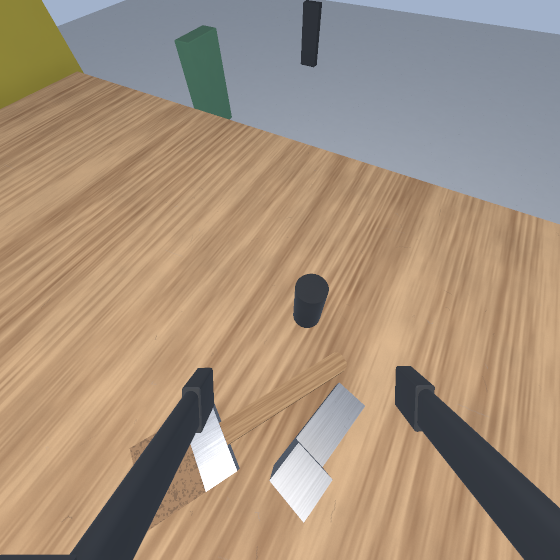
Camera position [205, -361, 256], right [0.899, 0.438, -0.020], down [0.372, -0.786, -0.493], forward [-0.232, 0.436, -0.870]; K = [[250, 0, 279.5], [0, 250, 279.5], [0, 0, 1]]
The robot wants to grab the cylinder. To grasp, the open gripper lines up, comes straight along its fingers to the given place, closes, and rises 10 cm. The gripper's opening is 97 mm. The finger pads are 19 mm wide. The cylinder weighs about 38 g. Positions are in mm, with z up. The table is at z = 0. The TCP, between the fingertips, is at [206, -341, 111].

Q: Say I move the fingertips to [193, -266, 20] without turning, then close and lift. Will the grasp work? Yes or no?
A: Yes

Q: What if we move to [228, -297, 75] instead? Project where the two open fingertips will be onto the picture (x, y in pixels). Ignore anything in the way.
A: [285, 348] and [421, 346]

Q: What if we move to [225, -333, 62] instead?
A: [259, 396] and [397, 395]

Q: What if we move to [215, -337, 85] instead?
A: [239, 391] and [394, 390]

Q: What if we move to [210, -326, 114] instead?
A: [234, 362] and [411, 361]
